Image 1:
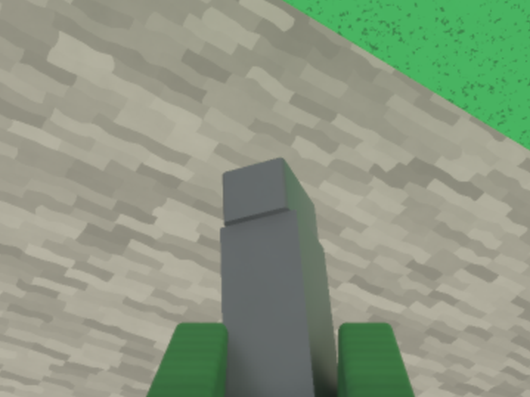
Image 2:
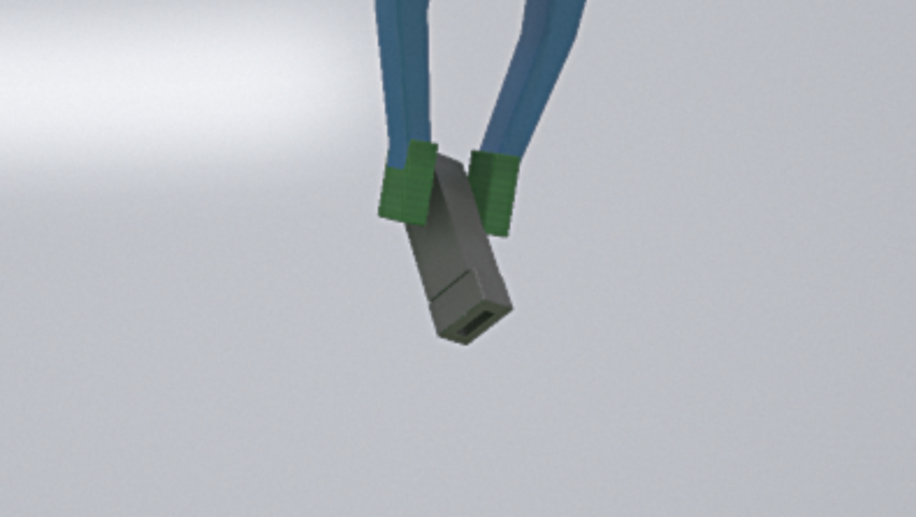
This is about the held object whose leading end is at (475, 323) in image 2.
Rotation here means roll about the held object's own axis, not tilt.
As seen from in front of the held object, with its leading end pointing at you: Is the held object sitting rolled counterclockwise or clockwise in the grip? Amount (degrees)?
Clockwise, 19°
